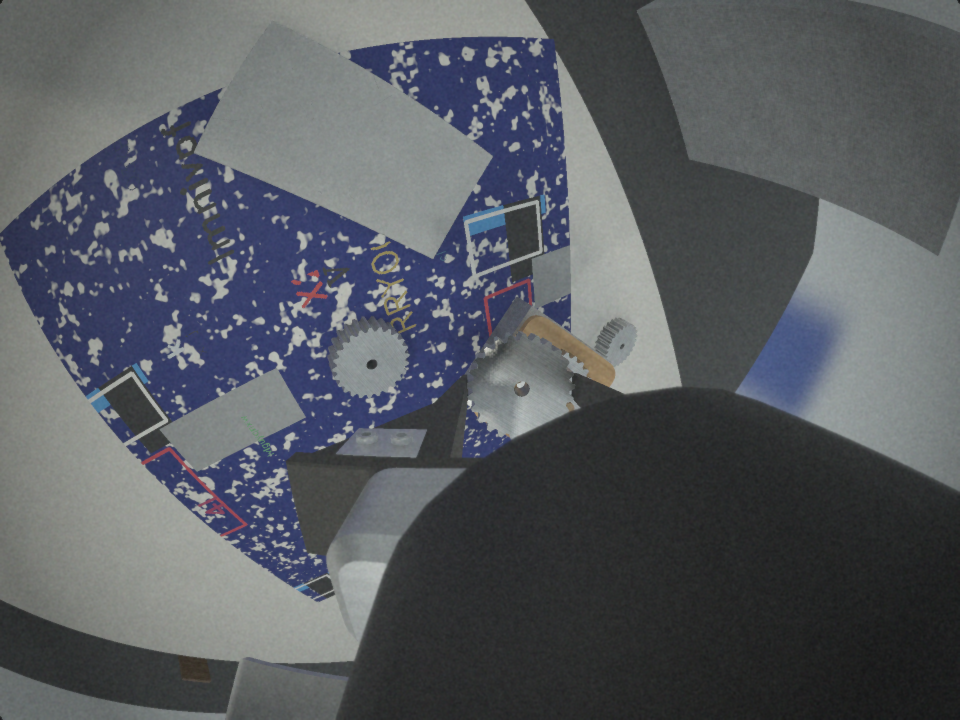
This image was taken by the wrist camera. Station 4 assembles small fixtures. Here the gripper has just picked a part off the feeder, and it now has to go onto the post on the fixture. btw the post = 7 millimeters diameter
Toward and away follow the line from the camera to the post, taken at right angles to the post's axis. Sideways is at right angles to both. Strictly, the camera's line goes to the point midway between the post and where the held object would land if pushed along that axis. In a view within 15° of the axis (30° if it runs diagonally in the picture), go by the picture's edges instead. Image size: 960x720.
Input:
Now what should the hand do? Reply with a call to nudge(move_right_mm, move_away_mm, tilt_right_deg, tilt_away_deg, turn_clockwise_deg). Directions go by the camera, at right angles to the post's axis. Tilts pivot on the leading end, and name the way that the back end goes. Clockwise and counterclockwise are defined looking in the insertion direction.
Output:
nudge(16.6, 29.5, -2, 0, 0)
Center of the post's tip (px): [568, 409]
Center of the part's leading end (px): [518, 381]
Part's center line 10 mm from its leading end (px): [520, 385]
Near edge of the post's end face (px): [565, 404]
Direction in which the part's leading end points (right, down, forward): [0.00, -0.16, 0.99]
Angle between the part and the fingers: 0 degrees
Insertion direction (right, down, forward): [0.02, -0.17, 0.98]
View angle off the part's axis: 14 degrees
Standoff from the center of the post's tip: 7.0 mm
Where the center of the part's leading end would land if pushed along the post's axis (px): [517, 378]
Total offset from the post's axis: 33.8 mm
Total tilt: 2 degrees
